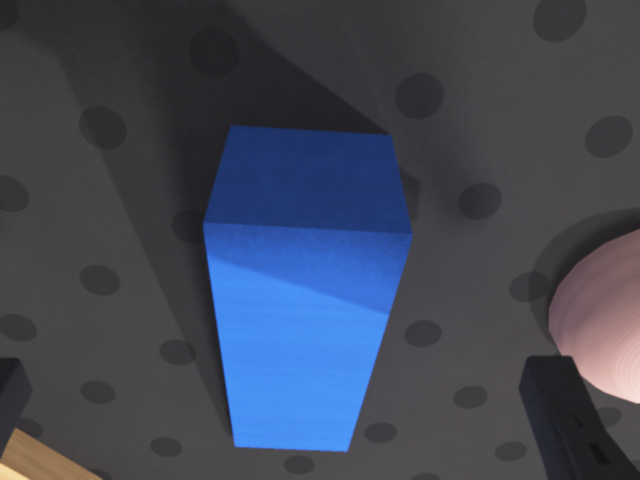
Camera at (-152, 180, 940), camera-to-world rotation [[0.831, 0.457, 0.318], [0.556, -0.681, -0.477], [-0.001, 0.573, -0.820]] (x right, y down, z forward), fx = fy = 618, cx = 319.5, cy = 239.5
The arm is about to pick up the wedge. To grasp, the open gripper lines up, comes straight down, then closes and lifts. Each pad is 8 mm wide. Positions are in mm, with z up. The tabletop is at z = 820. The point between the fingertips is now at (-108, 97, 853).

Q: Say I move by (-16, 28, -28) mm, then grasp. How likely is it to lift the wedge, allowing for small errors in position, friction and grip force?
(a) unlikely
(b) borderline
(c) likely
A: c

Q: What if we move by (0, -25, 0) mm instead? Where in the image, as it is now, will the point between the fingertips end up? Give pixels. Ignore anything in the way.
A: (216, 438)

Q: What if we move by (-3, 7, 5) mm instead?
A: (279, 368)

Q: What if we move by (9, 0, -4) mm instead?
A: (313, 377)

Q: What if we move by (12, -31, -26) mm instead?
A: (259, 386)
